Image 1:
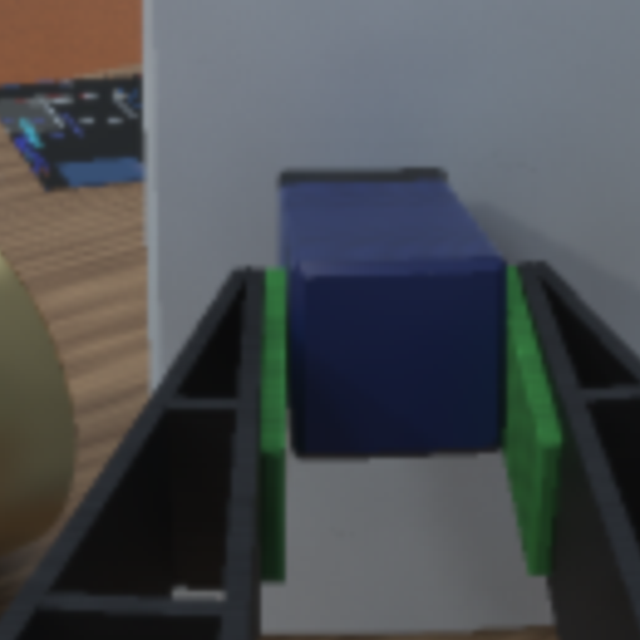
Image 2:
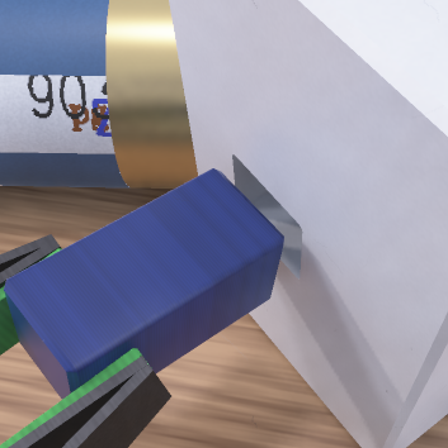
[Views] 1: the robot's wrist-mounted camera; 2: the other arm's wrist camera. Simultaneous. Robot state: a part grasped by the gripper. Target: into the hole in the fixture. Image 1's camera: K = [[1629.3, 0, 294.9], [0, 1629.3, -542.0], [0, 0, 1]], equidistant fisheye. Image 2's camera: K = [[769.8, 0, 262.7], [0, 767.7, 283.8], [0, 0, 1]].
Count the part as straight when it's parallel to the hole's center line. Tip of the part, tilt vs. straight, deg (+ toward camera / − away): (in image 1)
-10°
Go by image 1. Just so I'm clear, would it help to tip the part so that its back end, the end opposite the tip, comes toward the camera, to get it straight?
No
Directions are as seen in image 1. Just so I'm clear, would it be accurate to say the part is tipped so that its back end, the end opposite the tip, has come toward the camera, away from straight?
Yes
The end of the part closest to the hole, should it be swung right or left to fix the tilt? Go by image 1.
It should be swung right.
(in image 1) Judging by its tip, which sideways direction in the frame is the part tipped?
Left
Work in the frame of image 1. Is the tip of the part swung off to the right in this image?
No.
